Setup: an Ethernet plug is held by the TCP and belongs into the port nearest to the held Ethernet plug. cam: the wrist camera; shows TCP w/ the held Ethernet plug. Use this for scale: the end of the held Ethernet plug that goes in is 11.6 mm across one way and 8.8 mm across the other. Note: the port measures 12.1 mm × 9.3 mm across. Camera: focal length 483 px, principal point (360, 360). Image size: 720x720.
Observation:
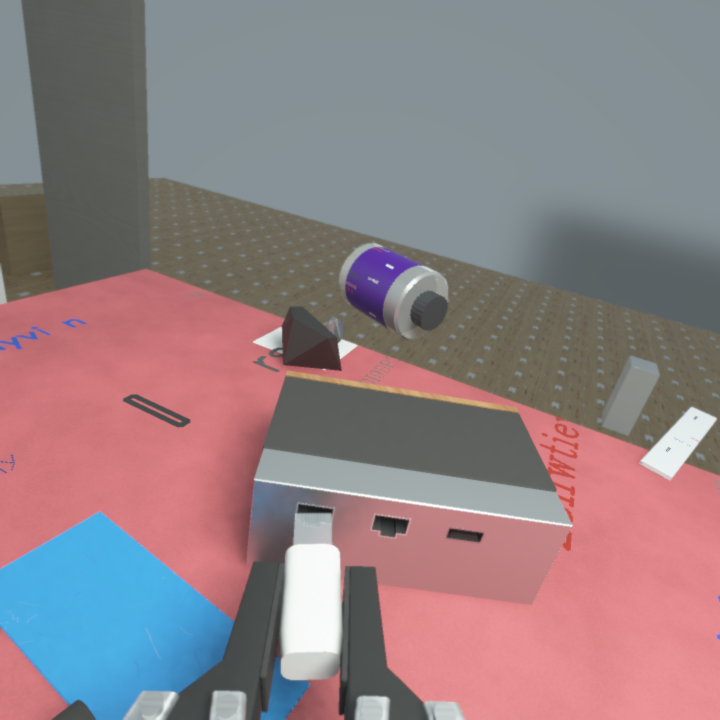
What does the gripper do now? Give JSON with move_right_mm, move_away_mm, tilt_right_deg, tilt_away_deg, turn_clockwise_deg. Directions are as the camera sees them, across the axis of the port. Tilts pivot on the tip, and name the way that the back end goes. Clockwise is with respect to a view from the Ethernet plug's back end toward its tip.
{"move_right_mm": 0.2, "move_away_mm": 4.9, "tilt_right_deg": -5, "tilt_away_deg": 1, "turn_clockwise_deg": 6}
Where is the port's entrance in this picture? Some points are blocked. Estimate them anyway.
(314, 513)
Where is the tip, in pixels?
(313, 520)
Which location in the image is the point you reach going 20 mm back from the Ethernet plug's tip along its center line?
(312, 572)
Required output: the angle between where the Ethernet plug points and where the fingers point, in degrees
5
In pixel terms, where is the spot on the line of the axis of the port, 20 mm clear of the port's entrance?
(308, 561)
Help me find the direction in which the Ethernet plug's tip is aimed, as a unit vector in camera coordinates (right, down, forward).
[-0.07, -0.45, 0.89]
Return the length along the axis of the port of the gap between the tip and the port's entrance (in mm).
7.9
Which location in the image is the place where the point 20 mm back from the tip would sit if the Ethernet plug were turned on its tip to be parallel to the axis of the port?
(305, 572)
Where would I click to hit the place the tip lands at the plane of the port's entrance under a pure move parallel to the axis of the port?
(315, 503)
